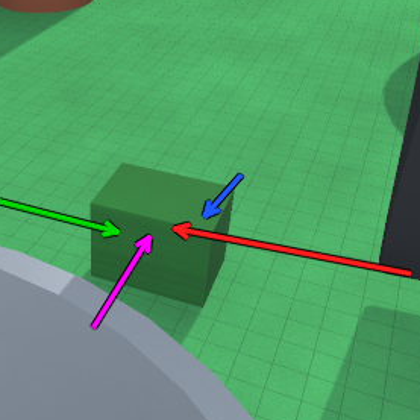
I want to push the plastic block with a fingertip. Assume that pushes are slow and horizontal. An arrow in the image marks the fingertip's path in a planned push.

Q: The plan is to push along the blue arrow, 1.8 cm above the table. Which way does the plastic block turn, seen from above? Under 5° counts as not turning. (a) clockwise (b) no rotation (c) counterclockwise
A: a
